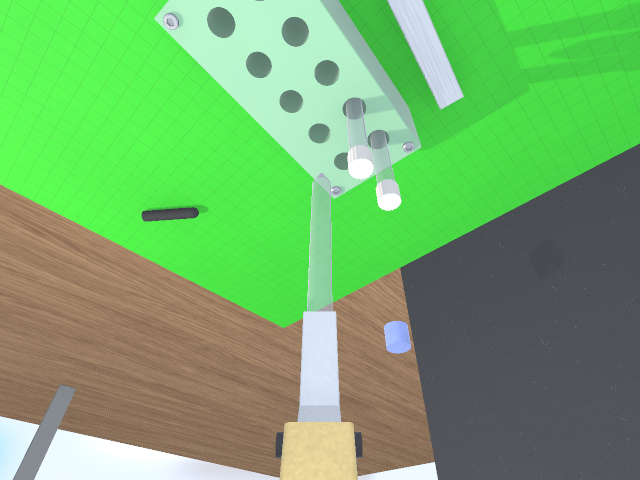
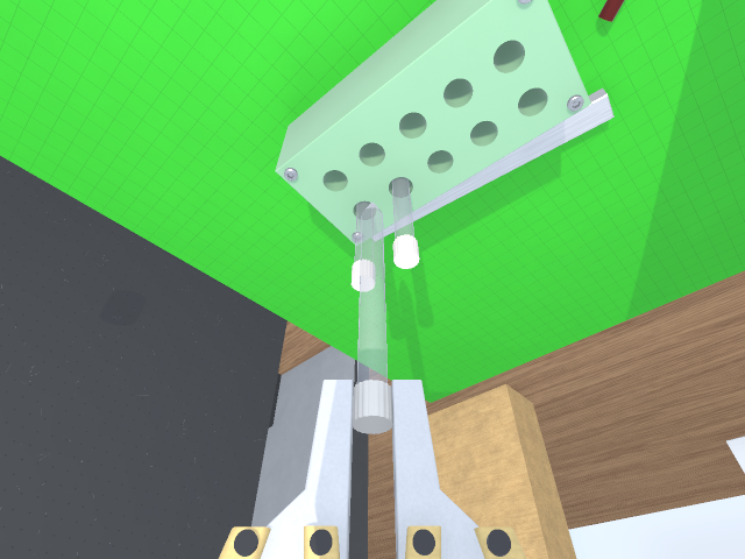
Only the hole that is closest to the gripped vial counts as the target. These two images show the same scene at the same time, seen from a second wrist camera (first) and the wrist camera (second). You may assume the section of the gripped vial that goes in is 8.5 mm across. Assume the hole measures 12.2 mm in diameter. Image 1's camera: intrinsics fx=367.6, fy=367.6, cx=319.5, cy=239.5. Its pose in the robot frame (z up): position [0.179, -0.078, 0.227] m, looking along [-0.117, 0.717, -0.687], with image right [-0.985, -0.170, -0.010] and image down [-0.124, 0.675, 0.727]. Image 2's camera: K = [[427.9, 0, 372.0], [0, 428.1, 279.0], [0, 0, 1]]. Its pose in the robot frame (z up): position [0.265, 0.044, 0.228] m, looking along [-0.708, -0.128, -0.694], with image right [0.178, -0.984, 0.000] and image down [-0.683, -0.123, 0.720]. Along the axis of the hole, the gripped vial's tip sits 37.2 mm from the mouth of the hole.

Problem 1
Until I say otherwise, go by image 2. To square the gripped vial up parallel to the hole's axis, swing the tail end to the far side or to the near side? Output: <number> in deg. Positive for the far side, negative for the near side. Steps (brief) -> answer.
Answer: If it were straight, the gripped vial would be seen about 36° from end-on
It's seen about 36° from end-on
Its tail end leans 36 - 36 = 0°
=> 0
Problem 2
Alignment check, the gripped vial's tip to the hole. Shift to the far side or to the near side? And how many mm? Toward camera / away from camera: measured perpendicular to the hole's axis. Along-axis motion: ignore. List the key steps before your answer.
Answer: Image 2: tip at (372, 204), hole at (372, 154)
Image 1: tip at (321, 174), hole at (319, 133)
Let g be the gap along the axis, d the offset away from image 2's camera, and s the offset to the right in image 2
s ≈ 0.1 mm
In image 2 it looks 19.7 mm out along the axis: 0.5 g + 0.87 d = 19.7
In image 1 it looks 1.4 mm across the axis (right is positive): 1.0 d - 0.03 s = 1.4
Solving: g = 37.0 mm, d = 1.4 mm
=> Near side, 1.4 mm
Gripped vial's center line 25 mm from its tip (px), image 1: (321, 209)
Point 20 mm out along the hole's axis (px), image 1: (319, 154)
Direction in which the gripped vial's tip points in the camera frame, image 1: [0.01, -0.73, 0.69]
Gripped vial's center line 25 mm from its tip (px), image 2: (372, 245)
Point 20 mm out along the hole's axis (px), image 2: (372, 178)
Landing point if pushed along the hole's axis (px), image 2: (372, 157)
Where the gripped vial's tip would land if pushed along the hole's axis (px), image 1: (322, 133)
